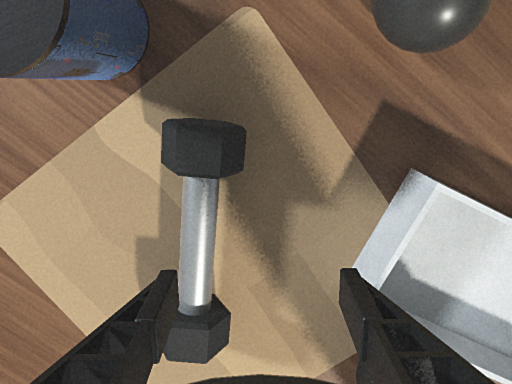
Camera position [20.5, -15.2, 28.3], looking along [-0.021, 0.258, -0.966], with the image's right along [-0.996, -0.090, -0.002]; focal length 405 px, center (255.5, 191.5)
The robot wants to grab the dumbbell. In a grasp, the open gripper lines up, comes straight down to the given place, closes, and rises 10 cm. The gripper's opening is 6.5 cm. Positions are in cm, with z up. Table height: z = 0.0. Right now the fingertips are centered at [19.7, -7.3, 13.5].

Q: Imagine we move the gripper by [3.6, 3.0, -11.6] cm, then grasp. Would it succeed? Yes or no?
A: Yes

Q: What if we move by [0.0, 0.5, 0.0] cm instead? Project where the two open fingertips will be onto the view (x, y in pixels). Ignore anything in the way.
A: [178, 299] and [337, 297]

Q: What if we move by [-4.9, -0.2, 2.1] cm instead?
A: [306, 322] and [488, 321]

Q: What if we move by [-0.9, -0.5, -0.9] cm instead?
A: [204, 269] and [357, 267]

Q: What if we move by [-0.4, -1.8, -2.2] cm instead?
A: [197, 228] and [343, 227]

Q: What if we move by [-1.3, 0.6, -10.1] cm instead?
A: [227, 221] and [327, 220]

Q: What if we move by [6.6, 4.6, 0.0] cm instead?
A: [21, 370] and [171, 369]
